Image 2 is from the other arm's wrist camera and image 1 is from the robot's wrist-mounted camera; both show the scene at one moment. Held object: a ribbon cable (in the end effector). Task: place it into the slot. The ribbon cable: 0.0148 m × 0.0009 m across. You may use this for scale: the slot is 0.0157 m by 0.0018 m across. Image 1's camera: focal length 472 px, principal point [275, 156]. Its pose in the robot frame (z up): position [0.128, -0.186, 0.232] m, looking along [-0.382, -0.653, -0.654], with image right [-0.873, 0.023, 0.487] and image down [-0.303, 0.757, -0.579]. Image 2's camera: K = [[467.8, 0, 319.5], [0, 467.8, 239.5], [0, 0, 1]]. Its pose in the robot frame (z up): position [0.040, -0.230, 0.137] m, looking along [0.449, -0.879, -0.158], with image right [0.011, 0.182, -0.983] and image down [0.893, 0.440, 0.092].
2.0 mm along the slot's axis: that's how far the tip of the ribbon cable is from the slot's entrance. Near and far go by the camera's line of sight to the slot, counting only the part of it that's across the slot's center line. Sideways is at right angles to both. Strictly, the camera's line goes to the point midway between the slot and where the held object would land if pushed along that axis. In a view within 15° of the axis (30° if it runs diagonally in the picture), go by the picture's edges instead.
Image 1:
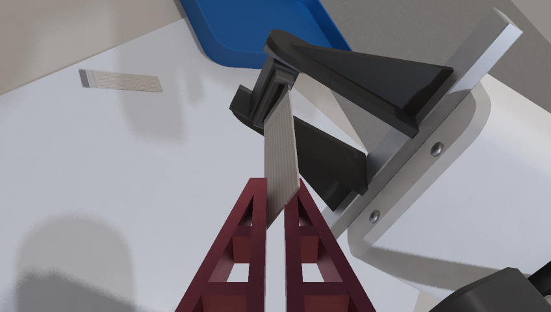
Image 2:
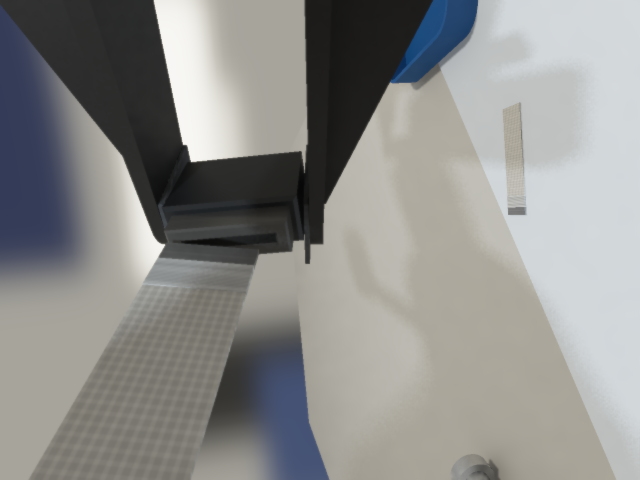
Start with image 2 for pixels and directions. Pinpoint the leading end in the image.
[212, 248]
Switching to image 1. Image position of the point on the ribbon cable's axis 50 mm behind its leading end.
[280, 197]
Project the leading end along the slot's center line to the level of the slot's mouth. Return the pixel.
[276, 100]
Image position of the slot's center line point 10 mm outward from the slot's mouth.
[272, 120]
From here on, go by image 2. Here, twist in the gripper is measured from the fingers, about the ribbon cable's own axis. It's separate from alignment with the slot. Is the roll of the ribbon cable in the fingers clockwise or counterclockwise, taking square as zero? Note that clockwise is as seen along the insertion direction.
Clockwise
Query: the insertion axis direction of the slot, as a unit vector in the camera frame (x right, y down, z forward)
[0.01, -0.57, 0.82]
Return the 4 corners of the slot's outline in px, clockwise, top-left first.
[180, 242], [275, 234], [276, 243], [183, 251]
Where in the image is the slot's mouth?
[228, 242]
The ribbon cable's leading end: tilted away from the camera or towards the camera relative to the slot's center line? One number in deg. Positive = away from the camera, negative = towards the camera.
-2.0
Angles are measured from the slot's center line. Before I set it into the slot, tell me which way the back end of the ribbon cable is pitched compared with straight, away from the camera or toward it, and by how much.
Away from the camera by 2.0°
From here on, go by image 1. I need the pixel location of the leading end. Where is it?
[276, 103]
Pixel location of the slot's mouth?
[272, 105]
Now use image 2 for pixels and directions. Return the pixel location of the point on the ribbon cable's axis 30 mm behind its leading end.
[139, 413]
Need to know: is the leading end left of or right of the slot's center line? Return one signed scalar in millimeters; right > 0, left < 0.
-2
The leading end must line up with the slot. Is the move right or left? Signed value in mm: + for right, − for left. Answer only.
+2
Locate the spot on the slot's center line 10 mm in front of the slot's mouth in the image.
[216, 282]
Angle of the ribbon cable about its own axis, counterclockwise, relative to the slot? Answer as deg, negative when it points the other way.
-8.8
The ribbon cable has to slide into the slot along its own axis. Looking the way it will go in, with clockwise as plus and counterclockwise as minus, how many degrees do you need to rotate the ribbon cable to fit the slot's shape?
-8.8°
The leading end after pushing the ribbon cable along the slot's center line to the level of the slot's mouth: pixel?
[215, 240]
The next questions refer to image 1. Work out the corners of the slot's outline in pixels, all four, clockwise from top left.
[279, 84], [284, 86], [266, 124], [261, 123]
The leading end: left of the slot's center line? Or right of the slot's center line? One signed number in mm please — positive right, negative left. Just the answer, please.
+1
